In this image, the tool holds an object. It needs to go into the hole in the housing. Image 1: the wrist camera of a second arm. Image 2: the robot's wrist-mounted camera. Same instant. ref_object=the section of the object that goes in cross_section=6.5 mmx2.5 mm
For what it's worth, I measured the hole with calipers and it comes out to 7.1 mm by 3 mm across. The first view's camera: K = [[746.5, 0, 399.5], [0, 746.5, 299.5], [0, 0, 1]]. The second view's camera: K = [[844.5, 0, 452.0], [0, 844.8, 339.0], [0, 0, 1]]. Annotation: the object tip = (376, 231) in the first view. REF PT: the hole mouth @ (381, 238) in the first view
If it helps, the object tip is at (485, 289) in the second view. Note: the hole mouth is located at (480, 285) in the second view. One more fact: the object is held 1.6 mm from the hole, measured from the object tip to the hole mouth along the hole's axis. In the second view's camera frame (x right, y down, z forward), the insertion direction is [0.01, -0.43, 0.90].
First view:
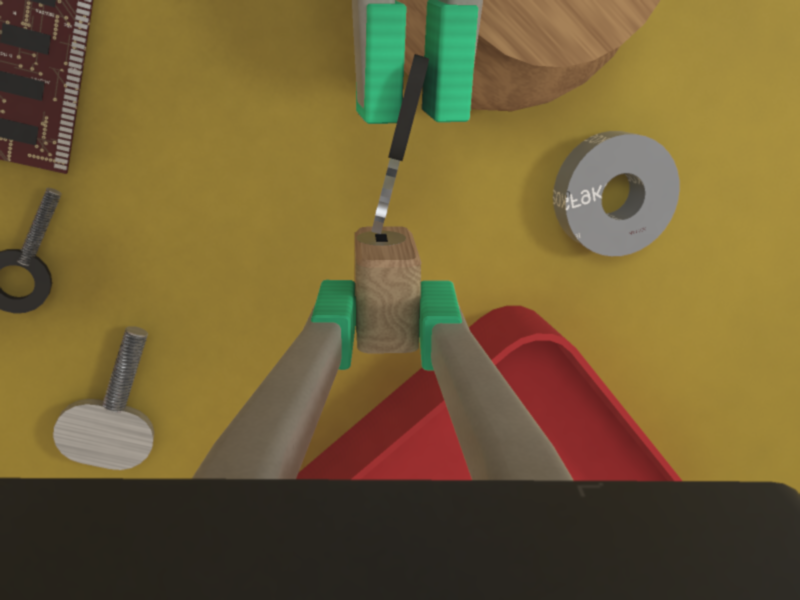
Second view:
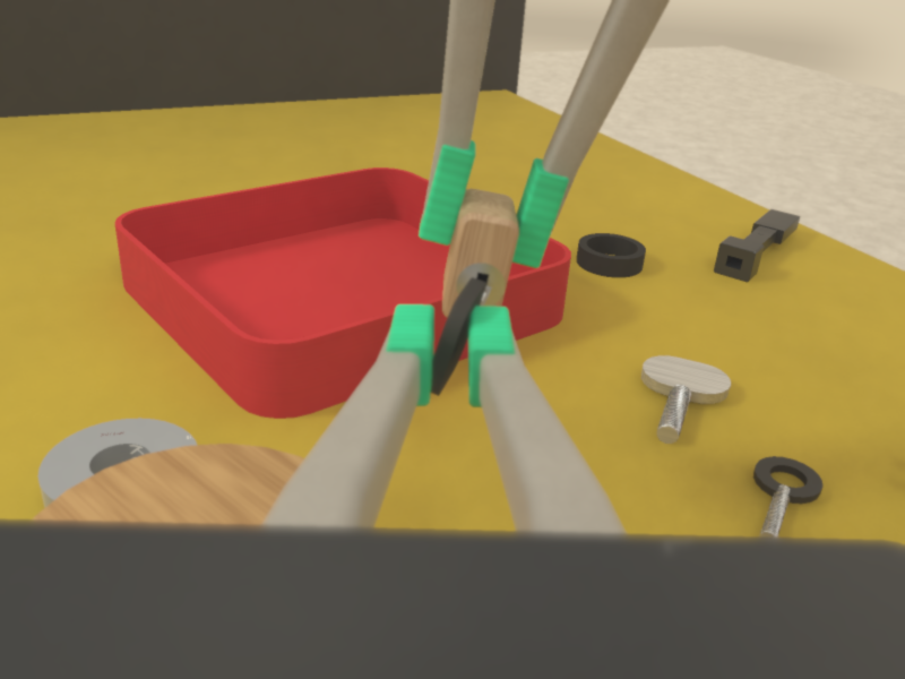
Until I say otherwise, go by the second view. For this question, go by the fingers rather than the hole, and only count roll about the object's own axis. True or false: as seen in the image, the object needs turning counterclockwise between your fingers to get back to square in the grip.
True

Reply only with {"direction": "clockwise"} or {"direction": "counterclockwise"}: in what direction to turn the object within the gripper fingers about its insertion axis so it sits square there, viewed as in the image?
{"direction": "counterclockwise"}

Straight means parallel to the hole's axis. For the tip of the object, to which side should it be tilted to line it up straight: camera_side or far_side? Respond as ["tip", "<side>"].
["tip", "camera_side"]

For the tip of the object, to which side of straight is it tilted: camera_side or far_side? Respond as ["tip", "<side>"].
["tip", "far_side"]

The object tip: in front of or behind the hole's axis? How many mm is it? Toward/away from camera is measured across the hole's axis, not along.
0 mm

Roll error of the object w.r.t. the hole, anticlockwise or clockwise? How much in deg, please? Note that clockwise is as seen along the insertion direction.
clockwise, 6.7°

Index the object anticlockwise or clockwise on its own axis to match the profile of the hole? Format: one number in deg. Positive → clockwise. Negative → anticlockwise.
-6.7

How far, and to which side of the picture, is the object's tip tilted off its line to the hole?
13.4° to the right
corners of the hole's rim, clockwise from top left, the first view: (374, 233), (386, 233), (388, 242), (376, 242)
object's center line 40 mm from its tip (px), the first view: (418, 70)
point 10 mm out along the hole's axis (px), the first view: (381, 199)
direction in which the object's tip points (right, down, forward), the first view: [-0.25, 0.90, 0.35]
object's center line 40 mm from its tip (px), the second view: (445, 351)
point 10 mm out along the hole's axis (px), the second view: (481, 301)
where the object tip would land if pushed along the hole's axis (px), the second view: (485, 286)
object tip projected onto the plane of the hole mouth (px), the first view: (376, 238)

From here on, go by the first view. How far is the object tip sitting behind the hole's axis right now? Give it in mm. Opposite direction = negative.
0

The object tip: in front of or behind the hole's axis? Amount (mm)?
0 mm
